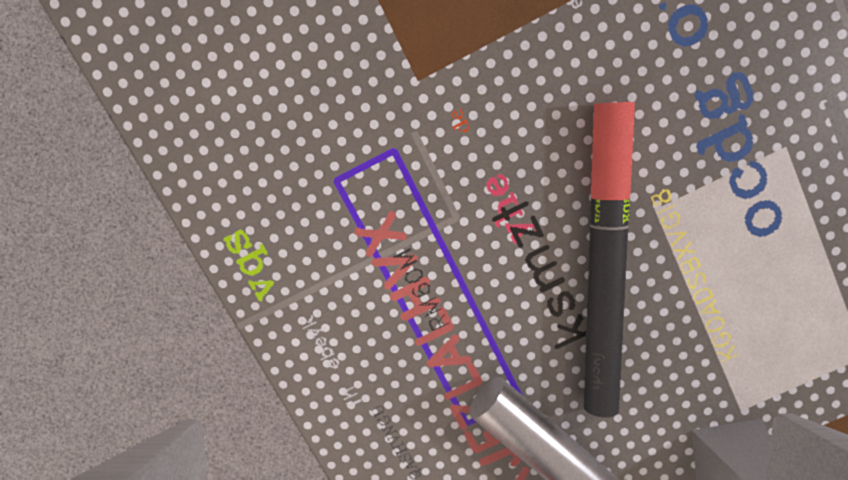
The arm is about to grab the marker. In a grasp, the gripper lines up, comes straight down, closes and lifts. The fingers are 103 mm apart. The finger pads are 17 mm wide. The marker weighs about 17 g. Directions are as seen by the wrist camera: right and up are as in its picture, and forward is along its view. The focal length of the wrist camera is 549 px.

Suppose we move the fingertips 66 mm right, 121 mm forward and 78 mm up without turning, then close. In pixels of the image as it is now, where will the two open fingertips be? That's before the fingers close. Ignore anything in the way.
(488, 147) and (744, 143)

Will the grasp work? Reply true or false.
false
